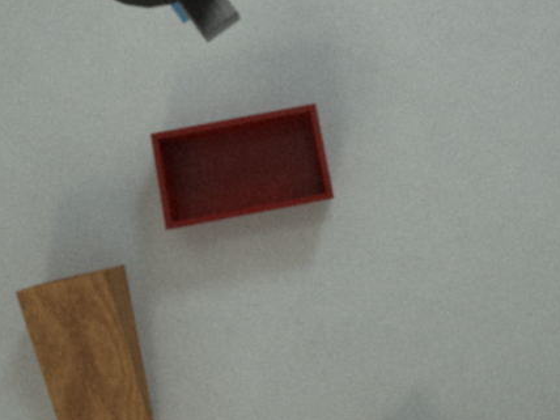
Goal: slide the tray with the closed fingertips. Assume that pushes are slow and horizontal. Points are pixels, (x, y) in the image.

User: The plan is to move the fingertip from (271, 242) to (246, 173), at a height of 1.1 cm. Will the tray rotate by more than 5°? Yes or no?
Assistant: No
